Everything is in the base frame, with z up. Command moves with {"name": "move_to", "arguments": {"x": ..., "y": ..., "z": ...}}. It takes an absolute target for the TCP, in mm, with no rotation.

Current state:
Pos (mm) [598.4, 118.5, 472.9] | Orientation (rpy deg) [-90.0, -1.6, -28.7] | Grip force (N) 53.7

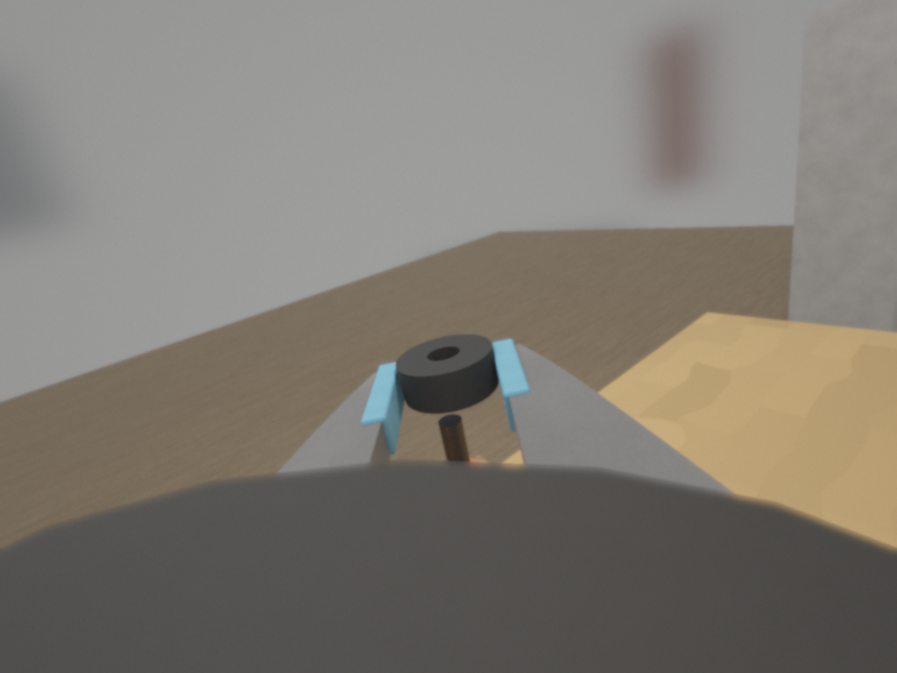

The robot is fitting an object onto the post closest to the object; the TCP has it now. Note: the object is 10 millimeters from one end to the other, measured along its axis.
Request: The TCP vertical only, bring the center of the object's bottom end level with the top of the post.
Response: {"name": "move_to", "arguments": {"x": 598.4, "y": 118.5, "z": 465.3}}
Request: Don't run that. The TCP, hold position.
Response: {"name": "move_to", "arguments": {"x": 598.4, "y": 118.5, "z": 472.9}}
